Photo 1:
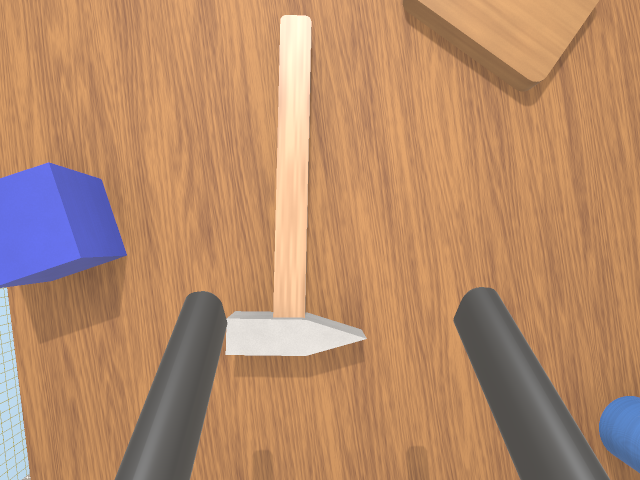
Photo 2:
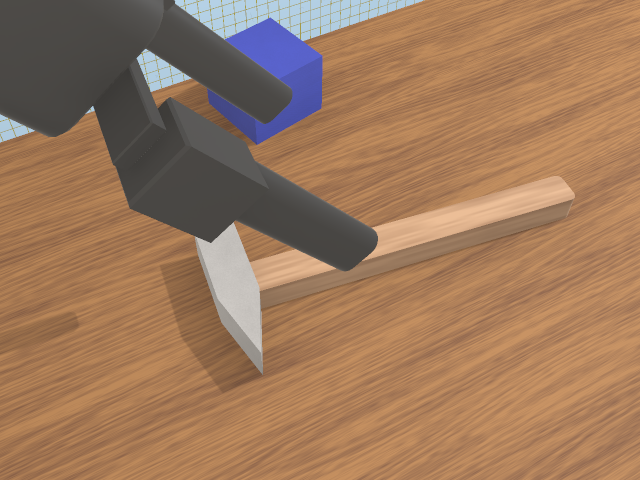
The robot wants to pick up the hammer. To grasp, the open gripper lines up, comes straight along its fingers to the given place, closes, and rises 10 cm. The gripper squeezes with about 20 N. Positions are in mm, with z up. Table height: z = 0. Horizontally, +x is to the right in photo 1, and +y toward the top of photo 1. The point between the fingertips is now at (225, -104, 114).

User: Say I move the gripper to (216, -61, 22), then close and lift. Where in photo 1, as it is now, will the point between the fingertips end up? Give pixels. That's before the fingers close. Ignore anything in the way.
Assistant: (314, 212)

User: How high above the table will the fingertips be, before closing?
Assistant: 22 mm

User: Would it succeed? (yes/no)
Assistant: no

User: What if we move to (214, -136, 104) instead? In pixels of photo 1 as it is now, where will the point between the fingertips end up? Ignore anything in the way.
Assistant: (310, 386)

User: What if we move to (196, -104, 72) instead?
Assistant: (274, 290)

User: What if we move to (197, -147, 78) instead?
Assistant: (275, 386)

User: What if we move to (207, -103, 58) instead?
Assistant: (299, 283)

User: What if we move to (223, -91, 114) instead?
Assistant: (336, 269)

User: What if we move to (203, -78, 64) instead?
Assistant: (289, 236)

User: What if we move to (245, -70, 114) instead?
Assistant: (398, 209)

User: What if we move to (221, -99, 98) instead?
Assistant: (329, 287)
